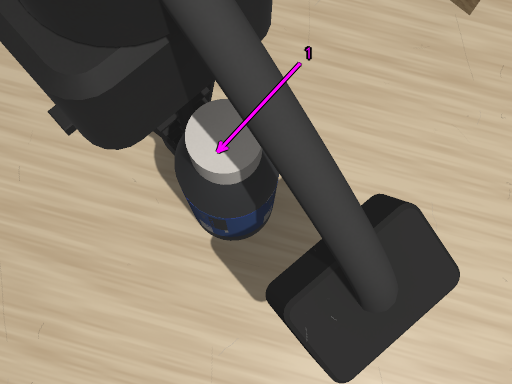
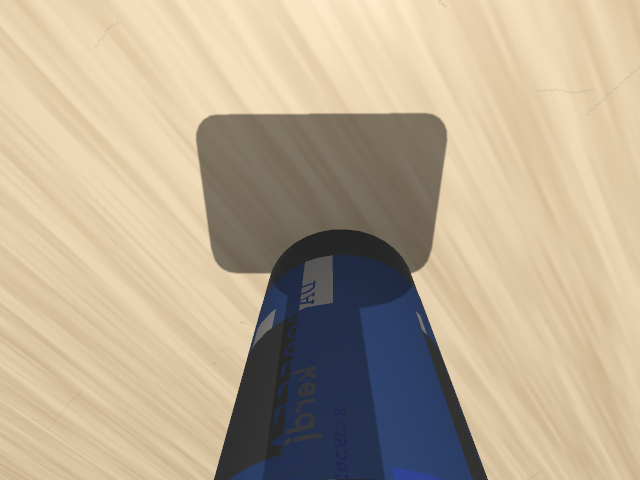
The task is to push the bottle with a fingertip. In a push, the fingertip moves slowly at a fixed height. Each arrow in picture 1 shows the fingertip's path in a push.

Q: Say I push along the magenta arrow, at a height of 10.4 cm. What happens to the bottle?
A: It starts to tip over.

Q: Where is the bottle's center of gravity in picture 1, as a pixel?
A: (229, 178)
